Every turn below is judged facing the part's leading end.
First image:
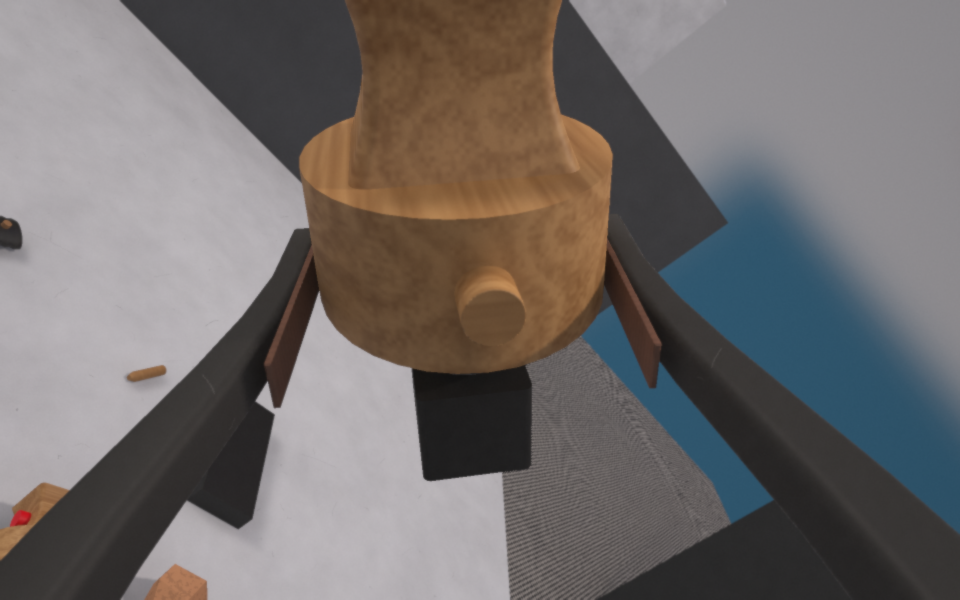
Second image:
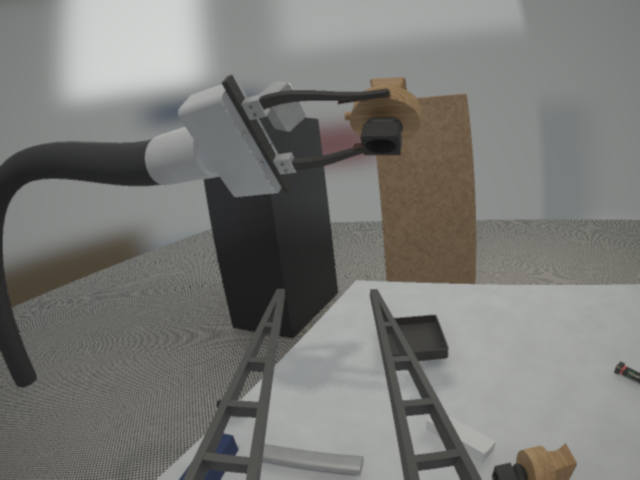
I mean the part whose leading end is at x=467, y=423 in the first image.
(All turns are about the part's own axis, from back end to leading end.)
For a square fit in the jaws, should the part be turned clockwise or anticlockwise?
Anticlockwise
